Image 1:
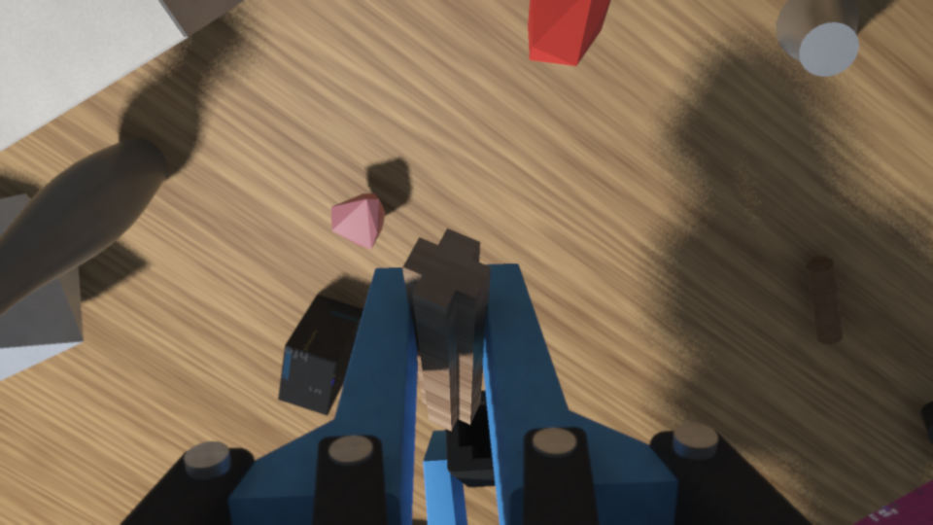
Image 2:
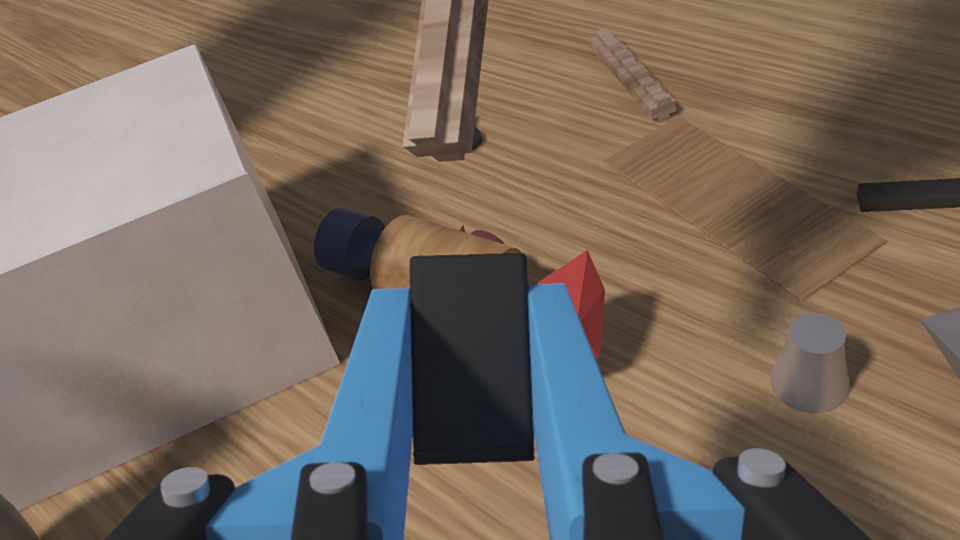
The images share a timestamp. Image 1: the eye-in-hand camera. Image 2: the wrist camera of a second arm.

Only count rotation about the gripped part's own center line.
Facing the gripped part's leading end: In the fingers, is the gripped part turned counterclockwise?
Yes
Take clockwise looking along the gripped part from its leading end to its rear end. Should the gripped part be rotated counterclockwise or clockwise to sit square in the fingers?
Clockwise
